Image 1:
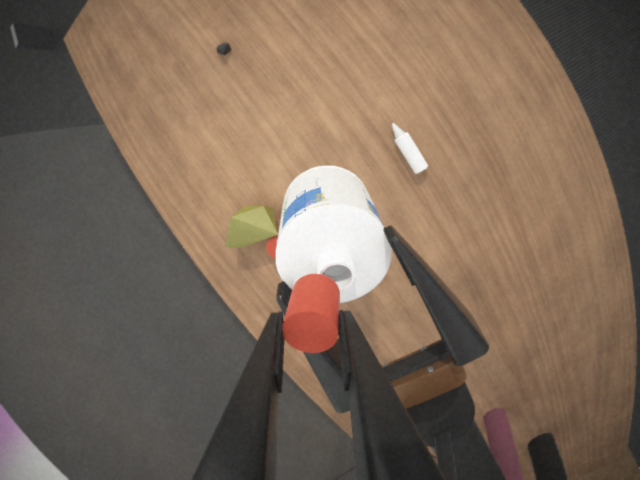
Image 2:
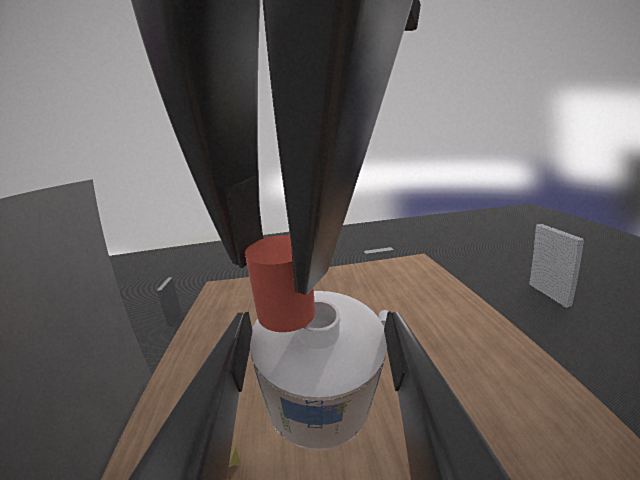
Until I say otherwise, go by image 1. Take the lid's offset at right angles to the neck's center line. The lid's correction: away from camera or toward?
Toward the camera.

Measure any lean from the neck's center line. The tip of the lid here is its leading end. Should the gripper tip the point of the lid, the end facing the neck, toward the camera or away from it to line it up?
Toward the camera

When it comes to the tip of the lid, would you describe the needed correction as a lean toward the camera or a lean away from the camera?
Toward

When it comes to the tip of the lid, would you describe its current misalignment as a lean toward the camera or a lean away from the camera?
Away

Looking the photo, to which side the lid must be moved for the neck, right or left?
Right

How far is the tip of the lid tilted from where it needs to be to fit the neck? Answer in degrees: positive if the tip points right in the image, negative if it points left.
+7°

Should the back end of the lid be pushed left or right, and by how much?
Right, 7°
